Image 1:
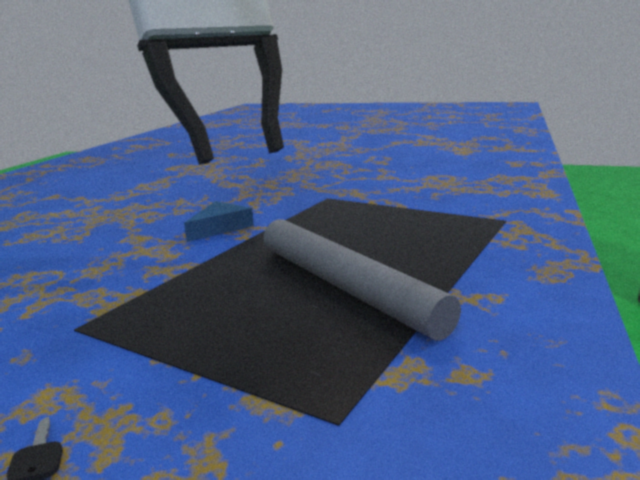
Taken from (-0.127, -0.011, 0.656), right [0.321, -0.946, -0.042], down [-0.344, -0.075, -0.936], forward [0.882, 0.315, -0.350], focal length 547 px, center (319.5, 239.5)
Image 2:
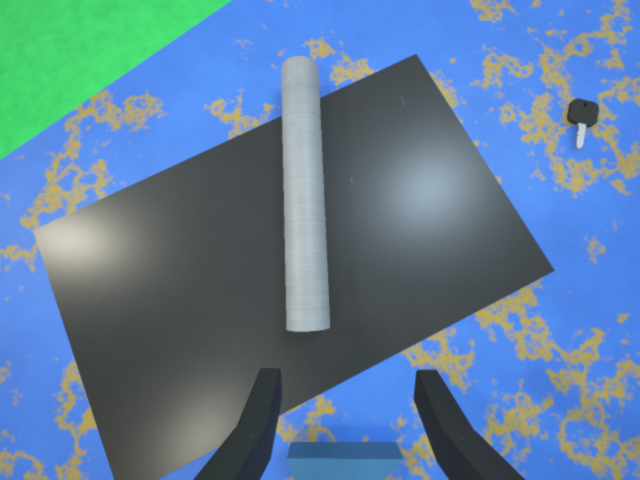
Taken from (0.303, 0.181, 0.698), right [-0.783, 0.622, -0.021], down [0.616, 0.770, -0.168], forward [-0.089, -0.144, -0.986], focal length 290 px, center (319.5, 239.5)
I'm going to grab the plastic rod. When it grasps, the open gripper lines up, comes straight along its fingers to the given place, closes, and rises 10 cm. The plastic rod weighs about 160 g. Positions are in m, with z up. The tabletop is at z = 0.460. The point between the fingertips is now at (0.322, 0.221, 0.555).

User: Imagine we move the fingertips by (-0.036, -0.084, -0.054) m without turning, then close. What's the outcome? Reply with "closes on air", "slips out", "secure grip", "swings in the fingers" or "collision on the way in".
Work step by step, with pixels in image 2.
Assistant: Open fingertips: (261, 223) and (349, 223)
Their height above the table: 0.042 m
Way in: clear.
Between the pads: nothing. They close 0.007 m short of it.
Answer: closes on air

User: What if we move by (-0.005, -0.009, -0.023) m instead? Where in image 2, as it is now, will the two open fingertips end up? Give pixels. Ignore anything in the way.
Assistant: (285, 349) and (397, 350)

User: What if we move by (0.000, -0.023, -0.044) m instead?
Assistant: (270, 331) and (368, 331)

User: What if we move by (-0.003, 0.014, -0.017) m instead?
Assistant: (308, 393) and (428, 394)
